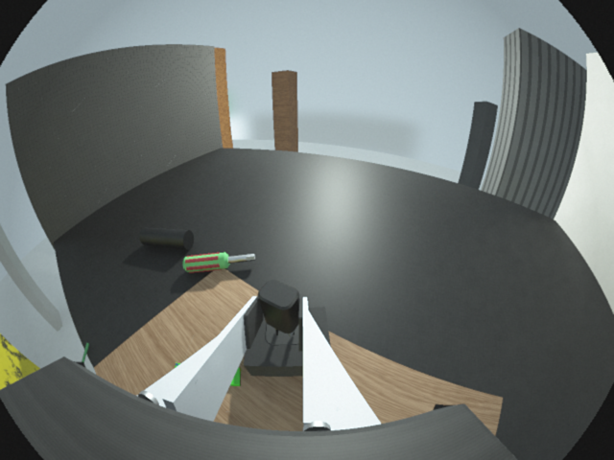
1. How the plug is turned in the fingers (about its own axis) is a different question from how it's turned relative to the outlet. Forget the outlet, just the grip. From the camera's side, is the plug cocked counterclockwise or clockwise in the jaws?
clockwise
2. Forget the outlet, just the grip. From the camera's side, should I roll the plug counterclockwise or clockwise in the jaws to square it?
counterclockwise
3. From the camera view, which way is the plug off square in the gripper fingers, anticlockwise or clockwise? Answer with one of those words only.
clockwise
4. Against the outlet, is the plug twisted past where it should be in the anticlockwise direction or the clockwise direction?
clockwise
